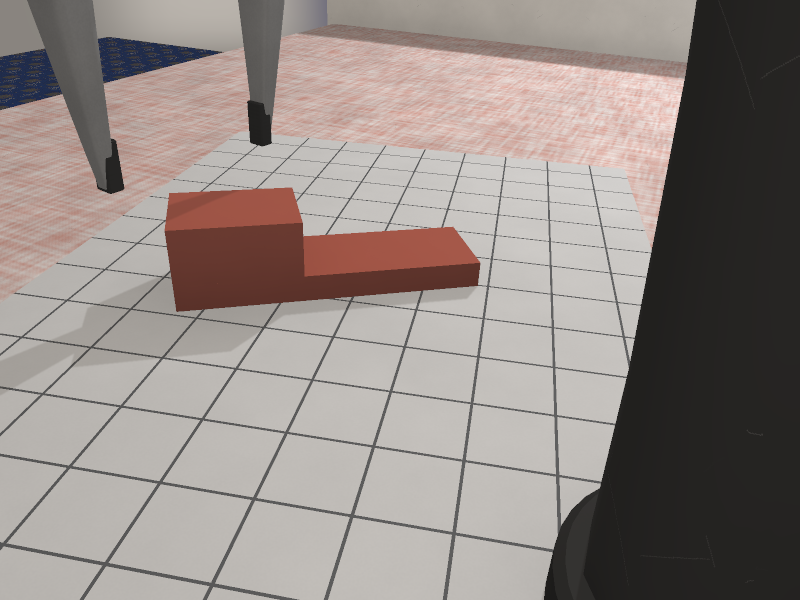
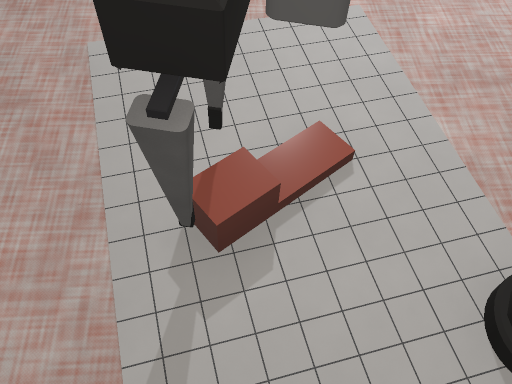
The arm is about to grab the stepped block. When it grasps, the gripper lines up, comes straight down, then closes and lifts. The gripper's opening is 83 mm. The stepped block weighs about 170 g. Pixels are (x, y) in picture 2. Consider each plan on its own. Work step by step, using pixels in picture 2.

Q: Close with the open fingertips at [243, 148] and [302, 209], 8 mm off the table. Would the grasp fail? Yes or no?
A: Way in: clear.
The fingers overlap it by 6 mm from their tips.
Width at the pads: 47 mm
Once gripped, the pads press on it head-on.
Weight: about 170 g
Center of mass: [255, 186], 23 mm horizontally from the middle of where it's gripped
The pads can hold that.
Answer: No

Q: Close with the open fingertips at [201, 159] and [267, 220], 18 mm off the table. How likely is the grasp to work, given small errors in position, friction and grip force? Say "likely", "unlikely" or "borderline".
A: Way in: clear.
The fingers overlap it by 25 mm from their tips.
Width at the pads: 47 mm
Once gripped, the pads press on it about 5° from head-on.
Weight: about 170 g
Center of mass: [255, 186], 16 mm horizontally from the middle of where it's gripped
The pads can hold that.
Answer: likely
